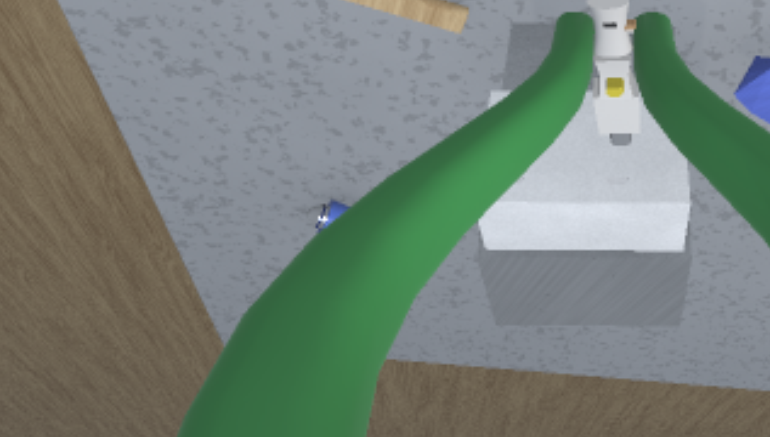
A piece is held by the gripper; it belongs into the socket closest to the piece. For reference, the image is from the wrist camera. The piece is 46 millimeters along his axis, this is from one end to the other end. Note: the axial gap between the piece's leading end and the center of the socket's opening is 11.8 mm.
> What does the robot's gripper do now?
Swing the piece's tail end 3.8° to the right, pivoting on its leading end. Shift the piece 0.8 mm to the left and 3.0 mm nearer to the camera. Then slide it straight in.
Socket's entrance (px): (617, 180)
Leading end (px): (621, 143)
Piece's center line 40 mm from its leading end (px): (610, 21)
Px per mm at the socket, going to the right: 4.0
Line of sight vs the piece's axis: 36.9°
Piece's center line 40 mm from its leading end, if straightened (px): (623, 25)
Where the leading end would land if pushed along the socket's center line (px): (620, 170)
